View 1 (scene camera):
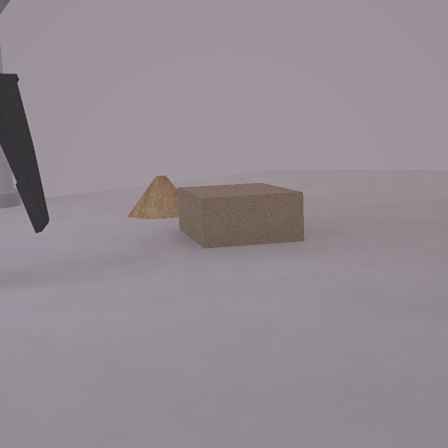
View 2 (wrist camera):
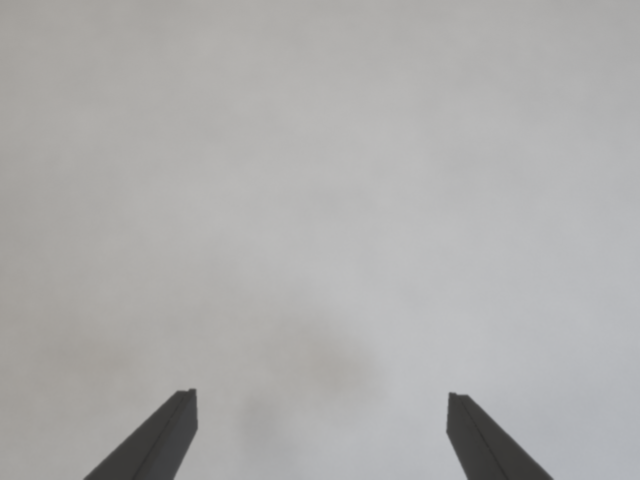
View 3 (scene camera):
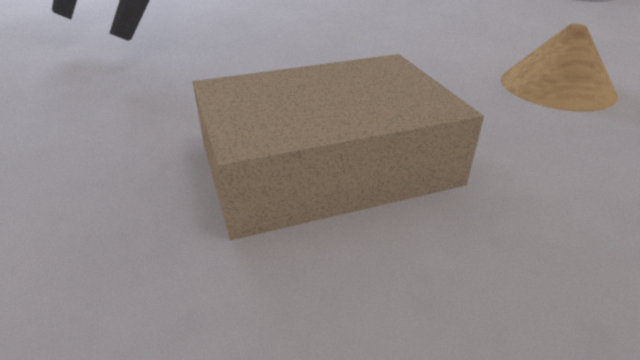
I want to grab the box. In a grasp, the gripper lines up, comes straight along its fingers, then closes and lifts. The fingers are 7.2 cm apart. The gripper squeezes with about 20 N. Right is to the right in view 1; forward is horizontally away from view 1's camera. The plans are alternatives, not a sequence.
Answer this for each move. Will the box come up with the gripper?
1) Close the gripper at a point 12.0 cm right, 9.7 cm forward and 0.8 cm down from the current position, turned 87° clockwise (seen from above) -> No
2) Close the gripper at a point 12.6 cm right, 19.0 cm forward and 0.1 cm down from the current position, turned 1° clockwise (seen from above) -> No
